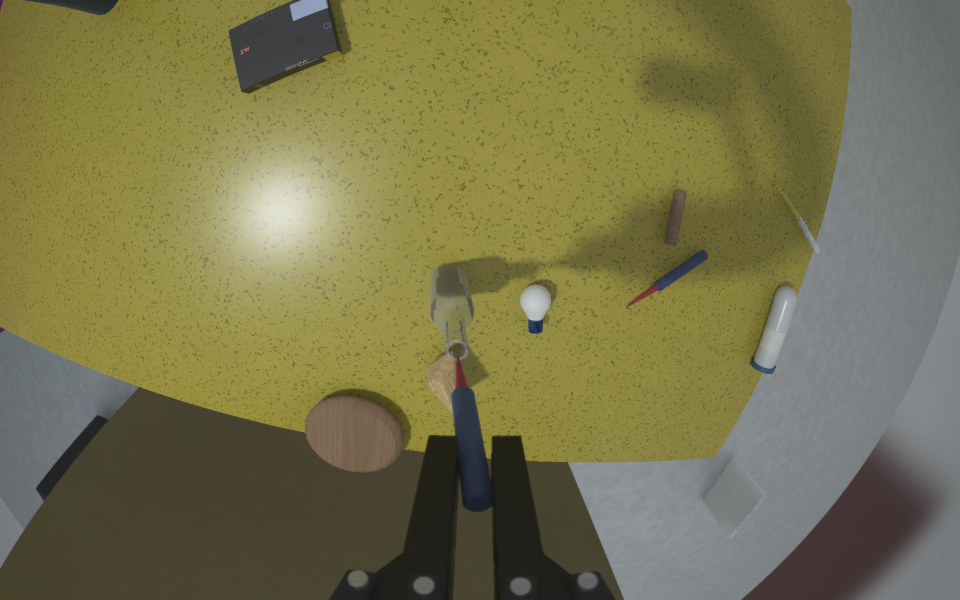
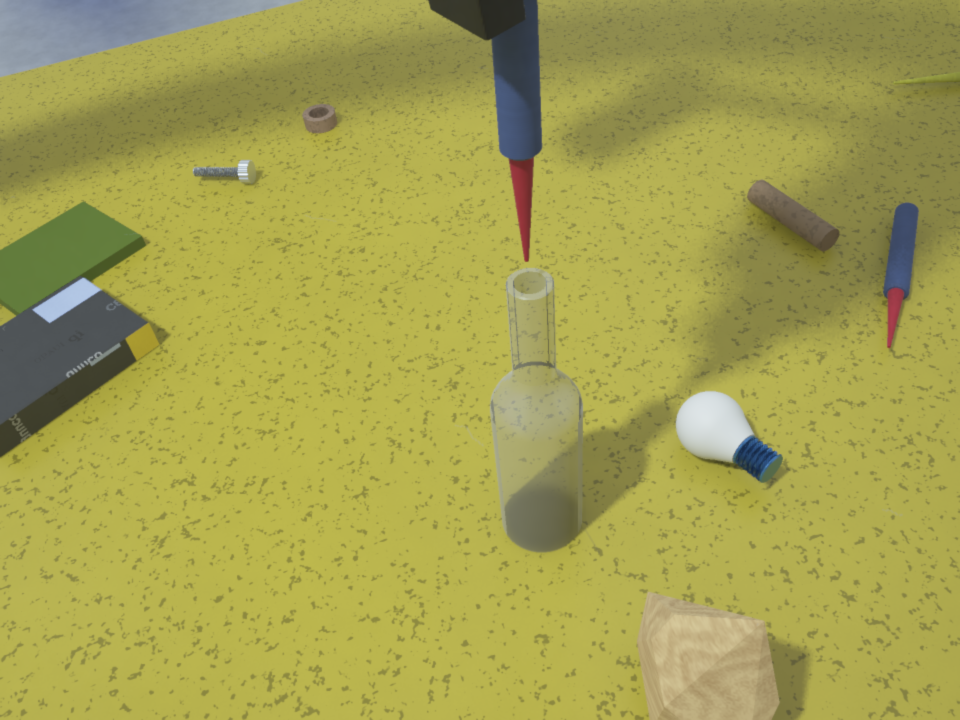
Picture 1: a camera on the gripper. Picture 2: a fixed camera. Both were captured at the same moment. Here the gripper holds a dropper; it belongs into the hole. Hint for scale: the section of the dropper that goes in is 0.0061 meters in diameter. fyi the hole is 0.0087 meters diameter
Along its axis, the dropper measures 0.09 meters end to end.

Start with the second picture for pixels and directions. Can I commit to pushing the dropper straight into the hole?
Yes. It's lined up and straight, so guide it straight in.
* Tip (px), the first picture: [457, 356]
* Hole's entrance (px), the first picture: [457, 350]
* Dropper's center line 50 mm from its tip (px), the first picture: [466, 421]
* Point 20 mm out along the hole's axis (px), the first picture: [459, 371]
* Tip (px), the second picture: [526, 260]
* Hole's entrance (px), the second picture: [529, 282]
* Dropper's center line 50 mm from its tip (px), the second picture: [517, 77]
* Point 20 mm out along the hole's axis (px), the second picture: [526, 220]
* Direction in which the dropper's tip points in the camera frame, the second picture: [0.08, 0.69, 0.72]
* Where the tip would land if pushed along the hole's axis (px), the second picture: [527, 281]
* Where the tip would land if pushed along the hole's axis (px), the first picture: [456, 349]
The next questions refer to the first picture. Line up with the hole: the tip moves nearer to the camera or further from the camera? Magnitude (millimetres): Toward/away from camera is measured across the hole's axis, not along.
Further, 0.6 mm
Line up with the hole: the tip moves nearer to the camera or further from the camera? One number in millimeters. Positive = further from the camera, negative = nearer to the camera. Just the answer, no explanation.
0.6
